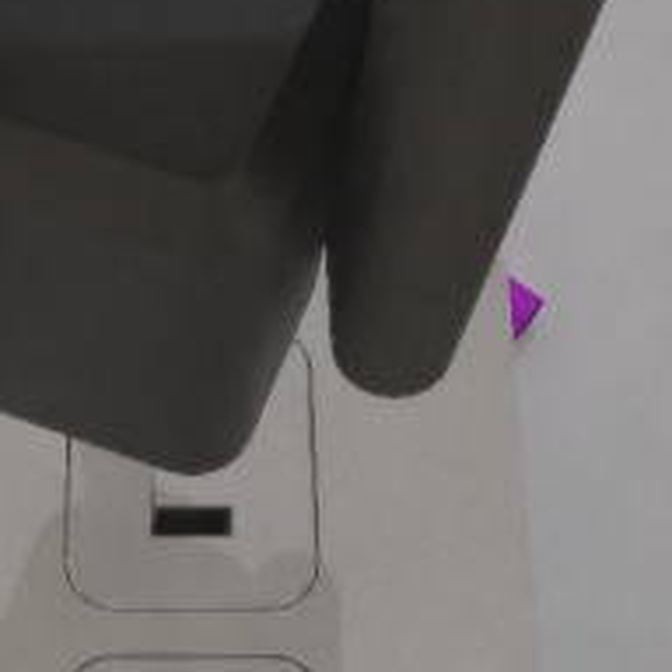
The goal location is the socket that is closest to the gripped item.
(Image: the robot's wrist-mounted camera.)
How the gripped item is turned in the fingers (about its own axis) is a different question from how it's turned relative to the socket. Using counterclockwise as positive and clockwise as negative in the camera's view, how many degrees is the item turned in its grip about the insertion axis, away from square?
-22°

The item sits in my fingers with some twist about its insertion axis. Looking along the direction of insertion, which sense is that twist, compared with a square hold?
Clockwise

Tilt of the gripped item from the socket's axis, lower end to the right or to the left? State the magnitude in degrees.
0 degrees

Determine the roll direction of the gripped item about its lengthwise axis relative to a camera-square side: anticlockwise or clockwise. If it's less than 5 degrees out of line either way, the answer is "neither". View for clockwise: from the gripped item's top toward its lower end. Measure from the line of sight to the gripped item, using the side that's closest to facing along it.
clockwise

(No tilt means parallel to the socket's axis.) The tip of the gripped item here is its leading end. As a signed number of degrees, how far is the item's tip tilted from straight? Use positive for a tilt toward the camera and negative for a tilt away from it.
+2°

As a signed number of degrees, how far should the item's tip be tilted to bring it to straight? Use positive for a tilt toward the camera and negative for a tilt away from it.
-2°

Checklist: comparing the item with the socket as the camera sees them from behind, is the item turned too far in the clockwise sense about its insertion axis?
Yes

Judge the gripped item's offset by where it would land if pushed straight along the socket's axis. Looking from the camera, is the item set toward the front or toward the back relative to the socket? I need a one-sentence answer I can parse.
It is set toward the front.

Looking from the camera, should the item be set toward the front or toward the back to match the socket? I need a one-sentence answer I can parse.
It should be set toward the back.

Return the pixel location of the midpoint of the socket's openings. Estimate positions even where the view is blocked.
(190, 463)

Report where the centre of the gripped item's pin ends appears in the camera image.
(146, 453)

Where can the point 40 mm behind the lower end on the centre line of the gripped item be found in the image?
(144, 78)

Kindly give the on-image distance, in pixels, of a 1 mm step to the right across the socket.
9.8

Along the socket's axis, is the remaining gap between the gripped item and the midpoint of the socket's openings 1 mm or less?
no

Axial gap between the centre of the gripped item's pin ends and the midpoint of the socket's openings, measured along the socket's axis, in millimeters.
10.0 mm

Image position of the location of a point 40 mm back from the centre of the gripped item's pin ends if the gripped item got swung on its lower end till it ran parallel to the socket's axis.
(147, 101)

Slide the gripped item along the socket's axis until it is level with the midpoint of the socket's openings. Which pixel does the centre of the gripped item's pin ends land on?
(146, 503)
